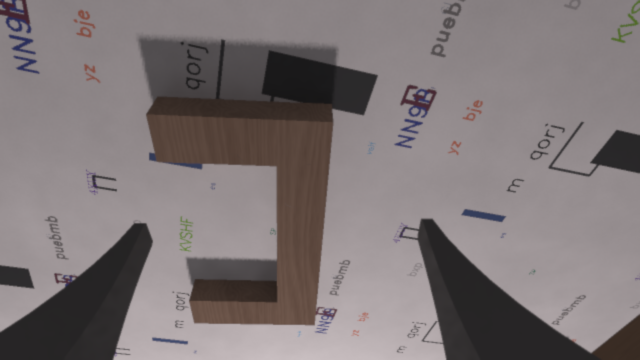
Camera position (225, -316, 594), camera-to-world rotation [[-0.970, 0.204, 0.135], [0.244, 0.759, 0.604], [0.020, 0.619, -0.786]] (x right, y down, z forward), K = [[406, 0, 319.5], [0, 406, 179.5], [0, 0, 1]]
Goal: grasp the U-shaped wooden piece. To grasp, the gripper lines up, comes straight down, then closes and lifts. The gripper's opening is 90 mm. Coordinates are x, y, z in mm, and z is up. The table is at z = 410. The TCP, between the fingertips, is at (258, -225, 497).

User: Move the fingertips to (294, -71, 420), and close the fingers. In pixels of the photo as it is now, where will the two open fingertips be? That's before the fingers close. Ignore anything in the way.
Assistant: (243, 309) and (367, 307)

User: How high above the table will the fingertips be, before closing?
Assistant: 10 mm

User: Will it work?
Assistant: No.

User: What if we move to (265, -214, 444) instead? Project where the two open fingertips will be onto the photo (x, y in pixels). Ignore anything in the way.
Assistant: (183, 165) and (381, 163)

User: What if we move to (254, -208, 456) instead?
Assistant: (206, 189) and (413, 186)

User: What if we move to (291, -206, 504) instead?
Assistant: (86, 298) and (338, 293)
